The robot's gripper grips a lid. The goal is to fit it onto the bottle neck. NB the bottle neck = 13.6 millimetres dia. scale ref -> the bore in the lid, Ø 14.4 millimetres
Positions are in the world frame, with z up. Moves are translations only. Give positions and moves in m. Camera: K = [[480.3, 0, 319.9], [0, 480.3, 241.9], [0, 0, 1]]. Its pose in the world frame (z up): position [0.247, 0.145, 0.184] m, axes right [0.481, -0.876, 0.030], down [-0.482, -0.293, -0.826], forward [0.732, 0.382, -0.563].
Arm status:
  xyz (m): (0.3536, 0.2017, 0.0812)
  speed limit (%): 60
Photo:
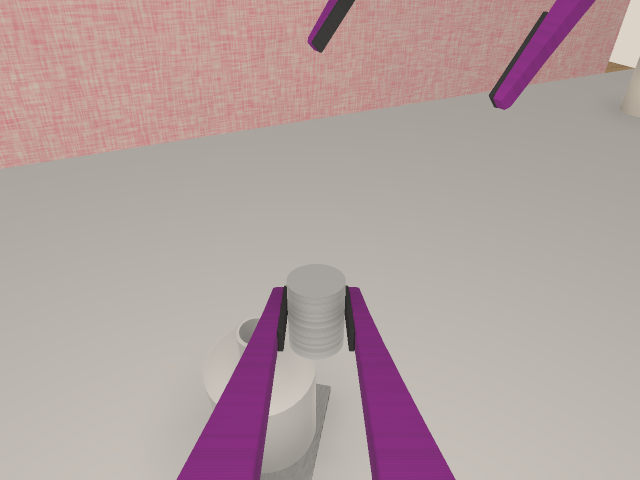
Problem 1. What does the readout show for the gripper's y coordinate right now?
0.2017
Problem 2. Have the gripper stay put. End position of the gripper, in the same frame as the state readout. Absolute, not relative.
(0.3536, 0.2017, 0.0812)
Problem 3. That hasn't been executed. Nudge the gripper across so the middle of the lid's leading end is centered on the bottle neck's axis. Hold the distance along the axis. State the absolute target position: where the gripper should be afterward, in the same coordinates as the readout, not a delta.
(0.3489, 0.2230, 0.0815)
